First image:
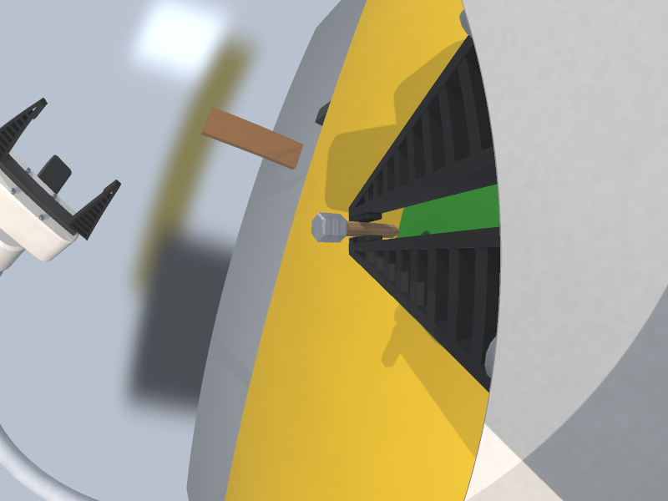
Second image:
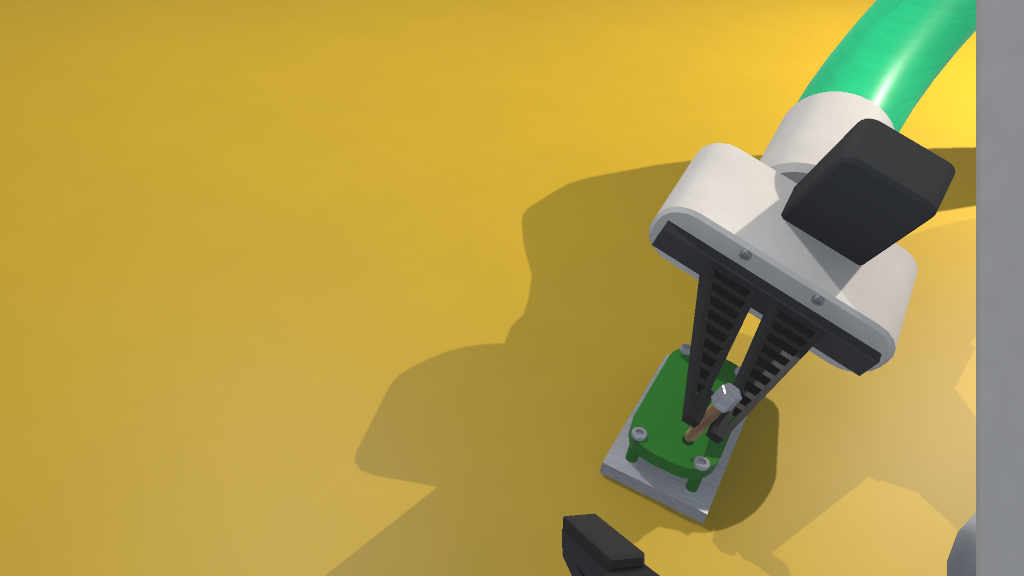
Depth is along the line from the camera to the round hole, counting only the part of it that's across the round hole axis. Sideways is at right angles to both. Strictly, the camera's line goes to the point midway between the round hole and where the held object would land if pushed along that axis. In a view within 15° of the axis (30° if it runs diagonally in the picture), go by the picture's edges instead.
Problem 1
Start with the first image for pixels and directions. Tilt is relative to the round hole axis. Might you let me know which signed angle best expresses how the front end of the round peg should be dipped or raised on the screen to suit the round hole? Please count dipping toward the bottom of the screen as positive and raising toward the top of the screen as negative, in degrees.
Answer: +14°
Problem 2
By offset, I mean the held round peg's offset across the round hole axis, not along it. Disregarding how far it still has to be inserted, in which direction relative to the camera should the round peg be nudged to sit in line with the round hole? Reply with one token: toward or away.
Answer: toward
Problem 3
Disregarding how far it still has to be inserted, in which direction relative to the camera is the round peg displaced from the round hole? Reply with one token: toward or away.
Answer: away
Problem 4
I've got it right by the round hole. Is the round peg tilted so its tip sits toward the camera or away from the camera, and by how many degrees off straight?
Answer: Tip away from the camera, 7°
